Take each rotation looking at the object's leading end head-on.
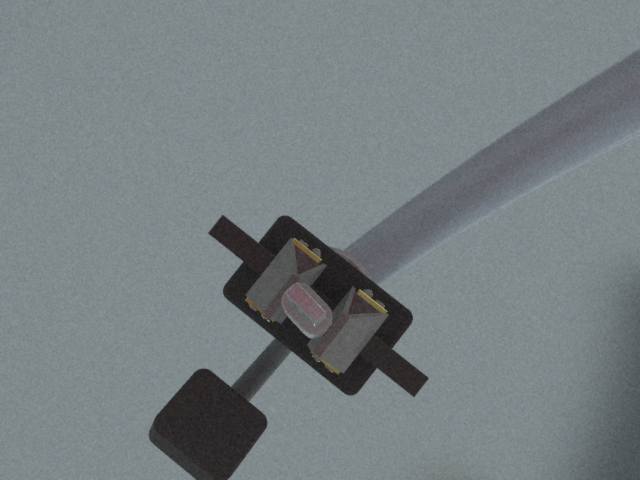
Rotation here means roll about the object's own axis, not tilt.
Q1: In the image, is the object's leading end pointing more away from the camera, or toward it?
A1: Toward
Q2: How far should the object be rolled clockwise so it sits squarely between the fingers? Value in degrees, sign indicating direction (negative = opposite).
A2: -8
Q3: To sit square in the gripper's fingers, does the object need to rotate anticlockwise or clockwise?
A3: Anticlockwise
